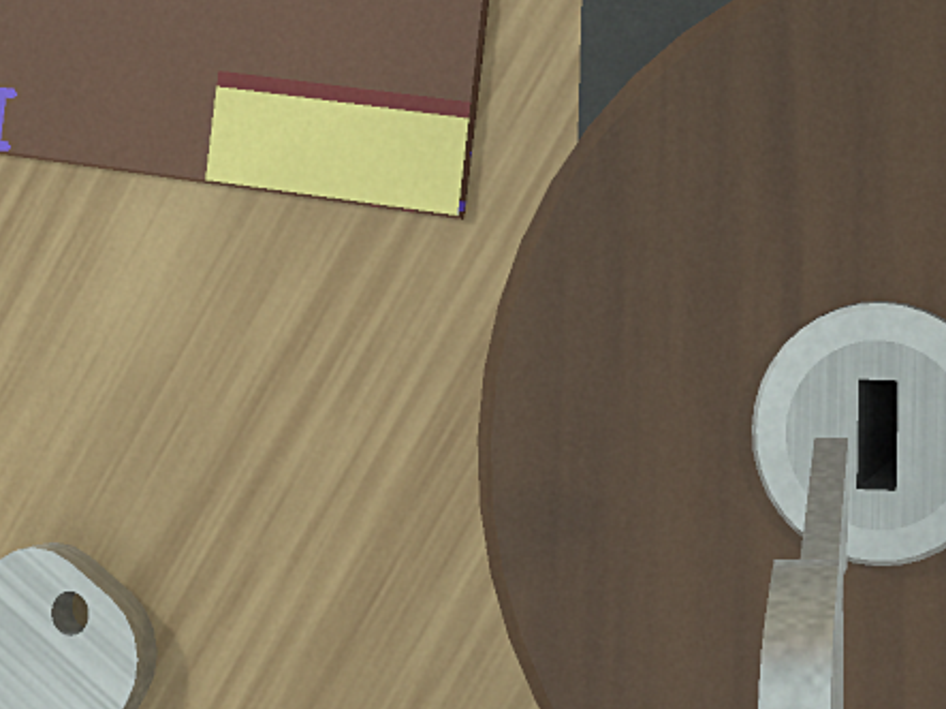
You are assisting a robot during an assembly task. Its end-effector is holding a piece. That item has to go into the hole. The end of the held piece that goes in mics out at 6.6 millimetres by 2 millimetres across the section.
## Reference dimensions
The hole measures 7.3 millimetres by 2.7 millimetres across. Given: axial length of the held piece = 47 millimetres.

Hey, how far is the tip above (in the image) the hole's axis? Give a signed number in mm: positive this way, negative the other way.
0.0
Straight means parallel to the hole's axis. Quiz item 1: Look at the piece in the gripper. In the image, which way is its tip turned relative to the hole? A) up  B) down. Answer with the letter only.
A
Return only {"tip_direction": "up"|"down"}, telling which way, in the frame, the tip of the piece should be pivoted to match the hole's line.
{"tip_direction": "down"}
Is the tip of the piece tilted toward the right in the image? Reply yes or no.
no
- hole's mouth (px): (877, 434)
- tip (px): (833, 471)
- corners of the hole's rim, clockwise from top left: (858, 379), (898, 380), (896, 490), (856, 489)
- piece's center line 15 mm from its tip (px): (823, 577)
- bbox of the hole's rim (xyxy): [856, 379, 898, 490]
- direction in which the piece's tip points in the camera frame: [0.00, -0.17, 0.99]
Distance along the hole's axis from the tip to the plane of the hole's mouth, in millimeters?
Can't tell exactly when looking along the axis: about 7 to 24 mm. A side view would settle it.
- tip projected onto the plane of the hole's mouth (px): (880, 435)
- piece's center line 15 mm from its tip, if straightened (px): (778, 513)
